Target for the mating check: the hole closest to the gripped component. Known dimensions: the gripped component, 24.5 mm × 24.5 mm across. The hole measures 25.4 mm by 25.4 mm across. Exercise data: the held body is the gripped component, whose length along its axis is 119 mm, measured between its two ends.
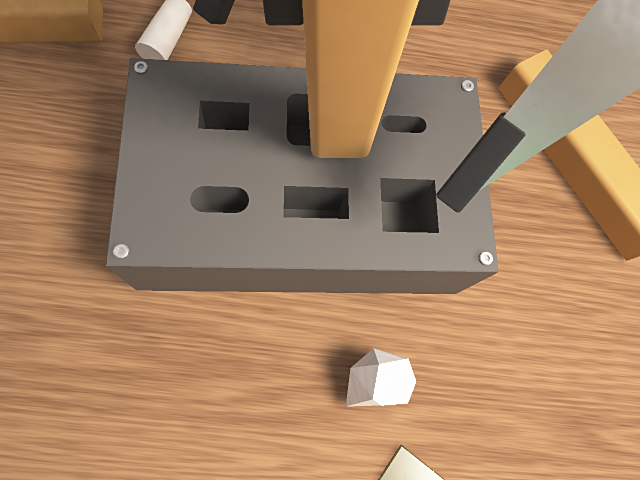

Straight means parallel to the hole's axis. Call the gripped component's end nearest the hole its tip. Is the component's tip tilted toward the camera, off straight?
No.
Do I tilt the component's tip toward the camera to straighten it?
Yes.
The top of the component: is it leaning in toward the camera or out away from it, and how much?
In toward the camera, 11 degrees
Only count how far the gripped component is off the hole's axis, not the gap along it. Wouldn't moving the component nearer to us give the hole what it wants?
No
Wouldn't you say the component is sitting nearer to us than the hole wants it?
Yes
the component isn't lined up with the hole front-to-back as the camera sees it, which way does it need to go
back, away from the camera
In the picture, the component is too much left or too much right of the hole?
Too much right
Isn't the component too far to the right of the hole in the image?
Yes
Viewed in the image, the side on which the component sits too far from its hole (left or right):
Right
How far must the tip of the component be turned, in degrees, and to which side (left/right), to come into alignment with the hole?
4 degrees, left
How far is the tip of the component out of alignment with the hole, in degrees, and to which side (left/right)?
4 degrees, right
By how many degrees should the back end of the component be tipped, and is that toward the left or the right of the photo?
4°, toward the right.
